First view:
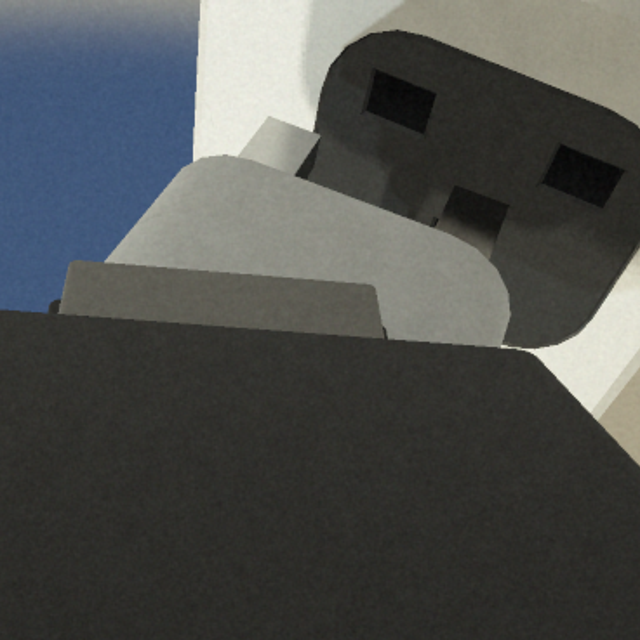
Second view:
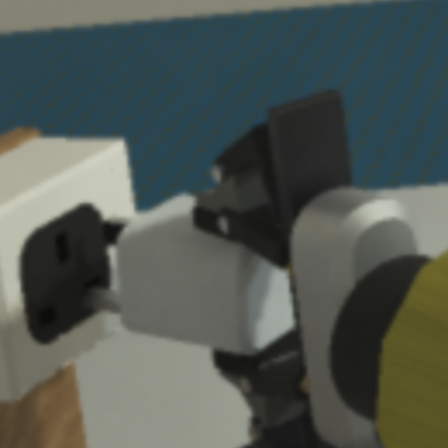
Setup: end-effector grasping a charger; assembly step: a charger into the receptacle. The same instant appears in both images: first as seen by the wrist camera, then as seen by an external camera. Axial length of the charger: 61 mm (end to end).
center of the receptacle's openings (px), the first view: (461, 209)
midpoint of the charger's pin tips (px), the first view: (362, 243)
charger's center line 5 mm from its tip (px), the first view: (349, 266)
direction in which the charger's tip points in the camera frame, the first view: [0.36, -0.74, 0.57]
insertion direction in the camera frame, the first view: [0.44, -0.76, 0.48]
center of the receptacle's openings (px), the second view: (66, 272)
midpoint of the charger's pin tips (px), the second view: (108, 253)
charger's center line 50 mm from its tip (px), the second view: (248, 279)
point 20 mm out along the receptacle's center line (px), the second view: (123, 274)
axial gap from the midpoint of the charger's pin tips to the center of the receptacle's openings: 8.9 mm
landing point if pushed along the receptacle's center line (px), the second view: (83, 252)
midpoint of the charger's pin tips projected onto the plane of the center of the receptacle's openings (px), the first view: (389, 200)
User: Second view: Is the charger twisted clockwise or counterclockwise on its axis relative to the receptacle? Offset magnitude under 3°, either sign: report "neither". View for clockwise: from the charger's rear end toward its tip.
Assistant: neither
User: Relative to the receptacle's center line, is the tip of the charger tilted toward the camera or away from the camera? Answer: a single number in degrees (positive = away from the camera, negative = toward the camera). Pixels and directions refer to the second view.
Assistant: +1
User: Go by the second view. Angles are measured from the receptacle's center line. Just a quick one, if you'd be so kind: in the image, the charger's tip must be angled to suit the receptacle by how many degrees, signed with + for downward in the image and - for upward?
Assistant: +7°
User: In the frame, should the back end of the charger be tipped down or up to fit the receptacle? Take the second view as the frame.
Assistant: up
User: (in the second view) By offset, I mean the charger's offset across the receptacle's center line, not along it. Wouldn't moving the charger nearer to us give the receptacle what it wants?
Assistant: Yes
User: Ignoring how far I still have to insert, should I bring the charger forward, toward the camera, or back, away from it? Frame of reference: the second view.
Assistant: I should bring it forward.
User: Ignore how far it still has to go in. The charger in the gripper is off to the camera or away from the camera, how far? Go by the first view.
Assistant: Away from the camera, 4.4 mm.
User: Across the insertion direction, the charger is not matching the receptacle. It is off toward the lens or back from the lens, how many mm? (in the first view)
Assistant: Back from the lens, 4.4 mm.
